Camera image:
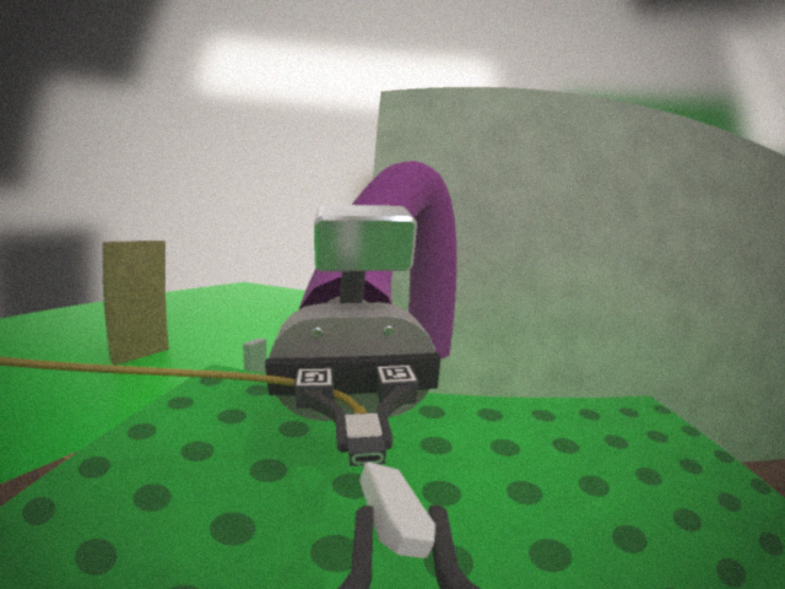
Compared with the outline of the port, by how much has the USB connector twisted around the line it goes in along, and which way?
Clockwise, 22.2°.

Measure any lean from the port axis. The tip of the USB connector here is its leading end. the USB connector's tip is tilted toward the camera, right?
no

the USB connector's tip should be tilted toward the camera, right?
yes

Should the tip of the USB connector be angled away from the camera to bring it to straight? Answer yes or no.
no

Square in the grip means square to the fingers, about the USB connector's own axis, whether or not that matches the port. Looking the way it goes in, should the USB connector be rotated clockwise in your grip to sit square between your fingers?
No

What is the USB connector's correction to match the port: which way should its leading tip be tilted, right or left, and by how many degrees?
Right, 5.0 degrees

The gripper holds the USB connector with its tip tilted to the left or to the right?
The tip is tilted to the left.

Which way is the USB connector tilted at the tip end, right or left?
Left

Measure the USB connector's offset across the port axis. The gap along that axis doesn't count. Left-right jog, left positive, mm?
2 mm
